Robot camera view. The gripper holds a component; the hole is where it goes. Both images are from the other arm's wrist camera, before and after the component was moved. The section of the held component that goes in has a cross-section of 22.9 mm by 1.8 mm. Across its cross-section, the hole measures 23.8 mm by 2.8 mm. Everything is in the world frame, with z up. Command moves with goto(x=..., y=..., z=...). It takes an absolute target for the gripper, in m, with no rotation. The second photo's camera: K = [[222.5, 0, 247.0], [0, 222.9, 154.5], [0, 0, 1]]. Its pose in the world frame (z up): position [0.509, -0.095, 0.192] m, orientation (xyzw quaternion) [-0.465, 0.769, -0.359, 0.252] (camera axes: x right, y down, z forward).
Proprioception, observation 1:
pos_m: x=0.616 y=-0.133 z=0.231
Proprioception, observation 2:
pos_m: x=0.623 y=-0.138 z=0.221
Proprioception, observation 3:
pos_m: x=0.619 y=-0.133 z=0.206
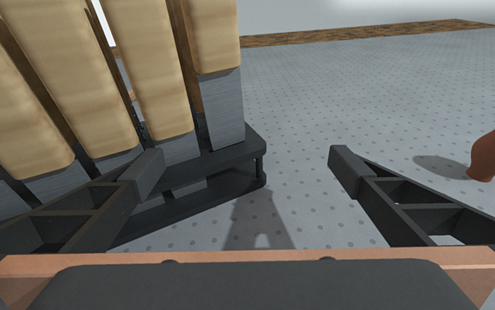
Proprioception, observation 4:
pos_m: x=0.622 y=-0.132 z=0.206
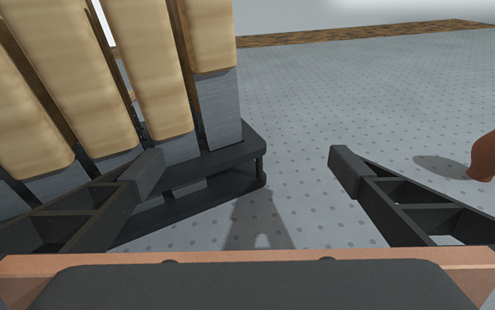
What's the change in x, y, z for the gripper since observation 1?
x=0.006 y=0.001 z=-0.025
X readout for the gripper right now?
0.622
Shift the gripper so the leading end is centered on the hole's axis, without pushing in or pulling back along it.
goto(x=0.622, y=-0.132, z=0.206)
